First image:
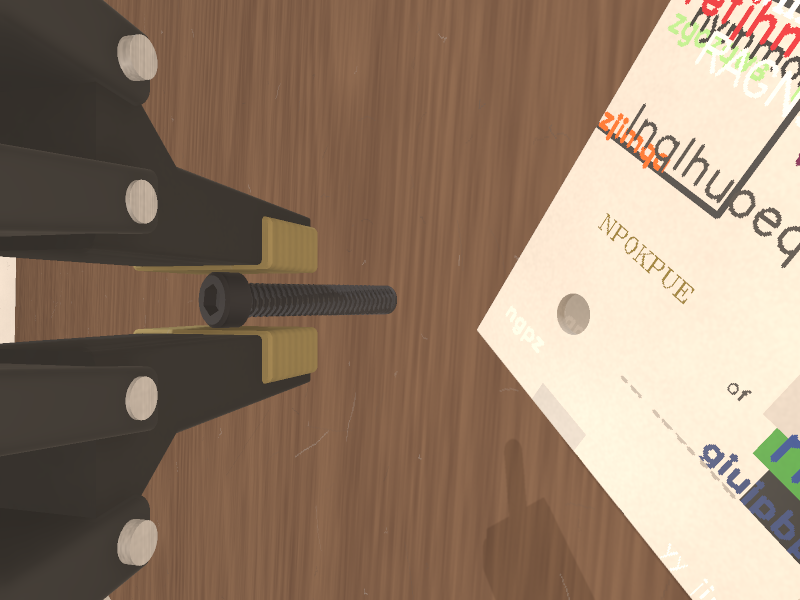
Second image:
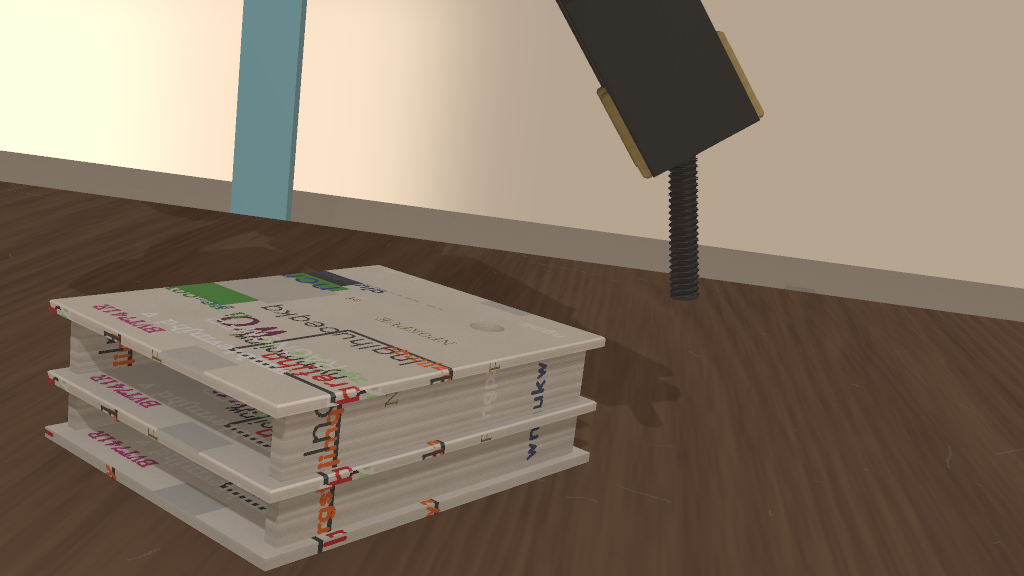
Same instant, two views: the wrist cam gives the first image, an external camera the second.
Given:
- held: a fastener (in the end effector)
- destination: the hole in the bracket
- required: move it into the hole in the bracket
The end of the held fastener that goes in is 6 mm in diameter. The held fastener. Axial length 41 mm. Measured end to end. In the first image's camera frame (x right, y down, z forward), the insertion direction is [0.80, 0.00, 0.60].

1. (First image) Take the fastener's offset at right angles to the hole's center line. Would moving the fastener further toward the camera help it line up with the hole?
Yes
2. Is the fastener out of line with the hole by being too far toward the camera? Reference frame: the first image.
No
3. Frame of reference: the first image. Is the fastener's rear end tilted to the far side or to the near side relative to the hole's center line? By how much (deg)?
near side, 9°
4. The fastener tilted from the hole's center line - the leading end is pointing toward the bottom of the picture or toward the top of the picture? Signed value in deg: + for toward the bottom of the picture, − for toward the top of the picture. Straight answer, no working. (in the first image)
0
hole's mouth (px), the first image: (573, 314)
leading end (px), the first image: (387, 300)
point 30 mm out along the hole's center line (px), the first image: (439, 316)
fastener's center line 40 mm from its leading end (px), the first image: (215, 300)
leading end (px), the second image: (684, 297)
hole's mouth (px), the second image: (487, 327)
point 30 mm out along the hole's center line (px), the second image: (503, 180)
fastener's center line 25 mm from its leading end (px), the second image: (683, 171)
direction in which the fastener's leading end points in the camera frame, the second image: [0.04, 0.98, 0.22]
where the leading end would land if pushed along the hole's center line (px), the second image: (675, 352)
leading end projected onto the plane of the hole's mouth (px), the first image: (430, 300)
